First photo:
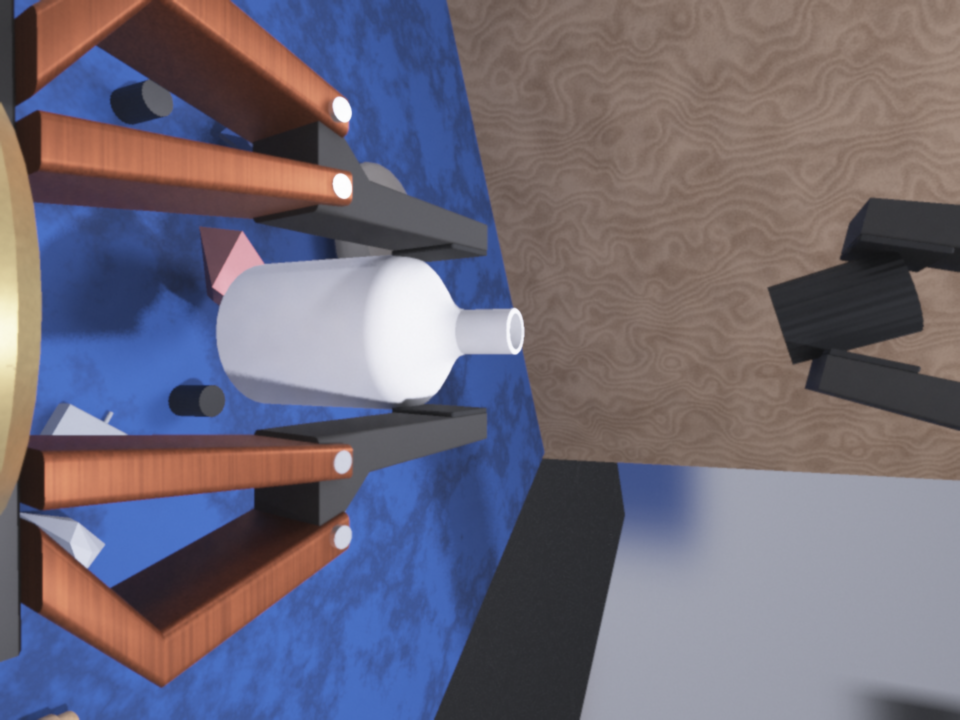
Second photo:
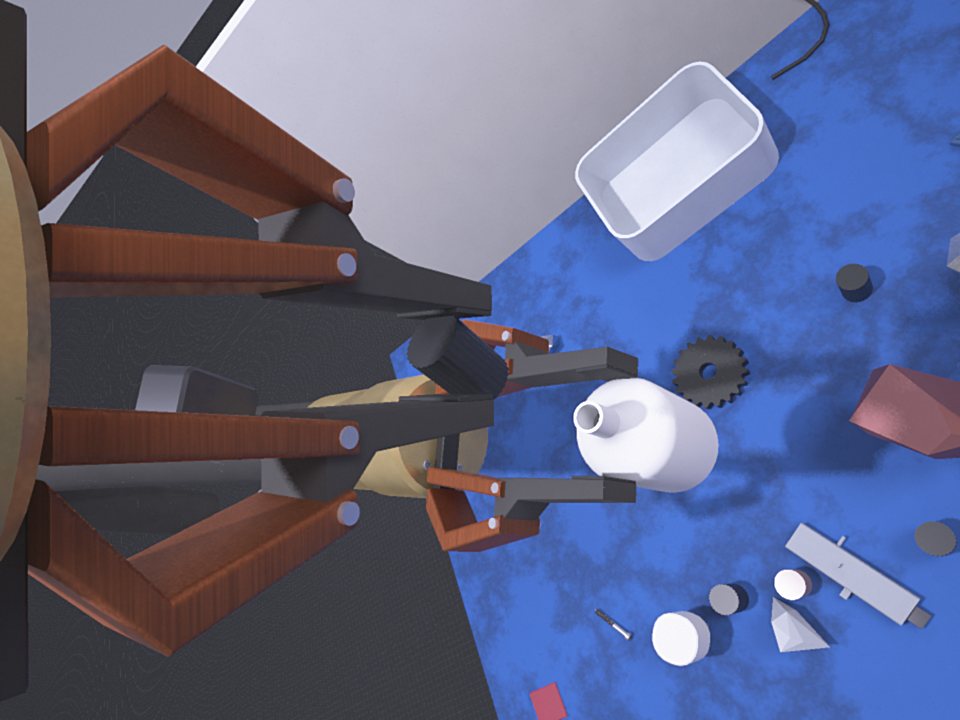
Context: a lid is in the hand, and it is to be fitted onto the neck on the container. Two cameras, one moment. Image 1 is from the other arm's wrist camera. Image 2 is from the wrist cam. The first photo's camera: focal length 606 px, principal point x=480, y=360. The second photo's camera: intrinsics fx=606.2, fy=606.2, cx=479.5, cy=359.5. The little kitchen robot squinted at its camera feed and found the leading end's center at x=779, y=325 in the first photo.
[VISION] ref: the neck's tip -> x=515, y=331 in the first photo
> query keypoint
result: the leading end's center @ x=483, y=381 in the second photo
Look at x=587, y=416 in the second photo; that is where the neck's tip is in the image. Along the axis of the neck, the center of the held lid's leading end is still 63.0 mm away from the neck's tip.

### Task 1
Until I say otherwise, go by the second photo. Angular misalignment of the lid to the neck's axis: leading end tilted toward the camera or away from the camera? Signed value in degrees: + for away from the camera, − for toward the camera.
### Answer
-8
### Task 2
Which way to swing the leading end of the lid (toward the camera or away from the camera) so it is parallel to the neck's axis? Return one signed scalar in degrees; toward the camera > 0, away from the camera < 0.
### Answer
-8
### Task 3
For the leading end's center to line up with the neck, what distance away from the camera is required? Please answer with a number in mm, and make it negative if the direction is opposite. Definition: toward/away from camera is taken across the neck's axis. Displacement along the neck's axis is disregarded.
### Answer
-1.5
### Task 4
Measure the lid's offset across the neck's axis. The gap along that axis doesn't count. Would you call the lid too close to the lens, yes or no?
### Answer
No
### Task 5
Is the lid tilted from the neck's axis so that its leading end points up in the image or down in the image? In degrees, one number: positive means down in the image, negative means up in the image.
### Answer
+15
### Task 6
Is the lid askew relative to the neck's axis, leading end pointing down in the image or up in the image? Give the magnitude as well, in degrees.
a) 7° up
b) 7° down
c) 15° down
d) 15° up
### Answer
c
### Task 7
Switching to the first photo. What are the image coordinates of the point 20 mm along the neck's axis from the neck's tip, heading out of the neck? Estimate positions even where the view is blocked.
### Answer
x=590, y=330
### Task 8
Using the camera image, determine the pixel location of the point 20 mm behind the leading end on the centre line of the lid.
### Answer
x=882, y=296
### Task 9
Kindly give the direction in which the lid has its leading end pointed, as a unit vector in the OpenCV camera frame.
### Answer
[-0.86, 0.28, 0.43]
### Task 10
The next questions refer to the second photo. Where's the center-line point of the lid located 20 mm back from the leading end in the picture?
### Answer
x=441, y=347
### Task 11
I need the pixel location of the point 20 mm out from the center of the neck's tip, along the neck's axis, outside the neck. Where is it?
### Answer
x=560, y=407
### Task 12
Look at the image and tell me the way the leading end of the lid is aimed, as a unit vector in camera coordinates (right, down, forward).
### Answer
[0.59, 0.50, 0.63]
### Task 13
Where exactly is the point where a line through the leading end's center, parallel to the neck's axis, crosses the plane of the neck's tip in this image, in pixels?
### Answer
x=584, y=415
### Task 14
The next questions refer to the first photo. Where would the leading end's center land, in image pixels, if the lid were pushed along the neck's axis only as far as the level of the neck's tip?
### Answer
x=514, y=329
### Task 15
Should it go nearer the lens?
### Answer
No
